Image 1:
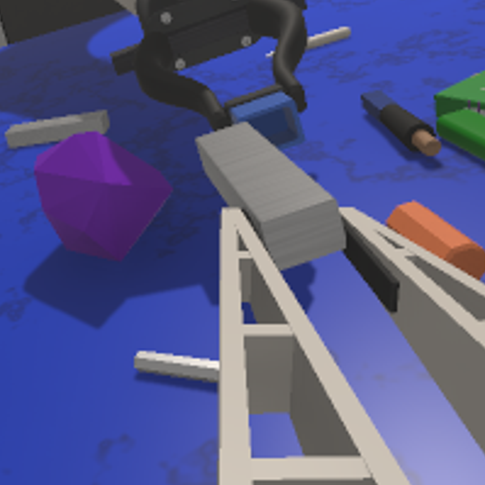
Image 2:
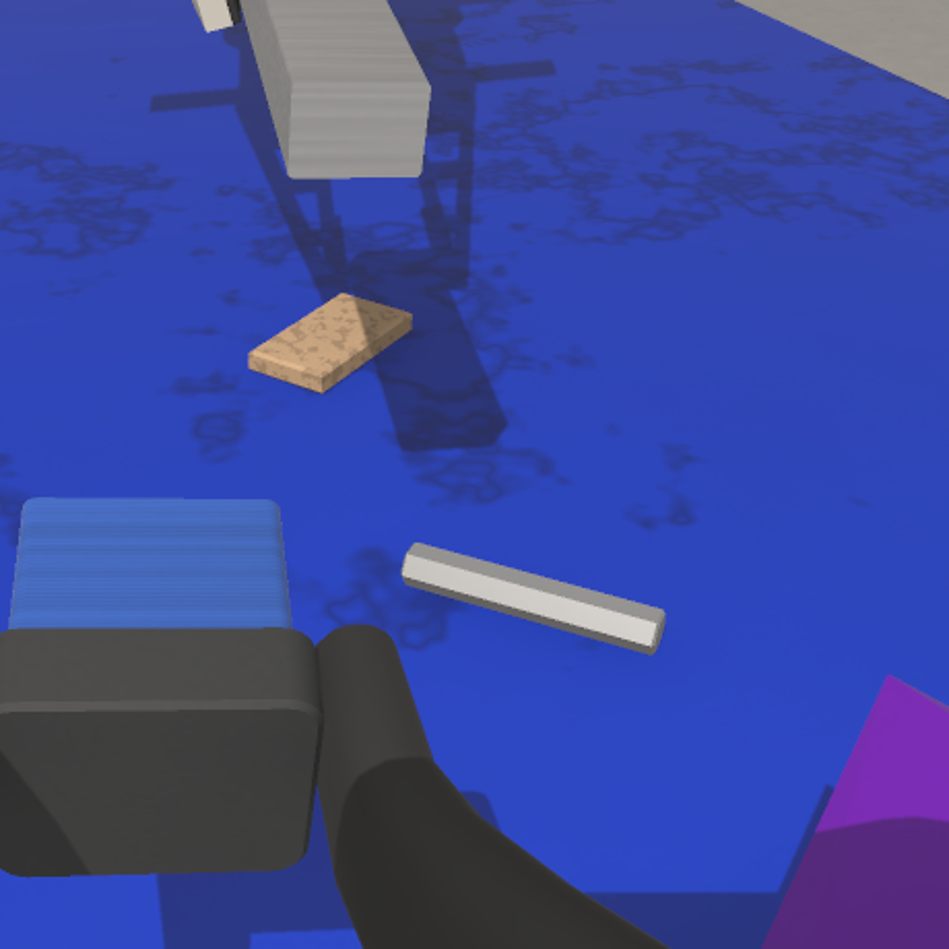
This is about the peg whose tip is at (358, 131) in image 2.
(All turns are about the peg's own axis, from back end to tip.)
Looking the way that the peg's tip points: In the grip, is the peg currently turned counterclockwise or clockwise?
counterclockwise
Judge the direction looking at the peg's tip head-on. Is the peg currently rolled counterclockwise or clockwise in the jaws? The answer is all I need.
clockwise
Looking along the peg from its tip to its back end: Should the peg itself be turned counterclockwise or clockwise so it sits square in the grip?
counterclockwise
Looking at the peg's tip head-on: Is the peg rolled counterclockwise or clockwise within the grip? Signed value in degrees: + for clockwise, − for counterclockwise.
17
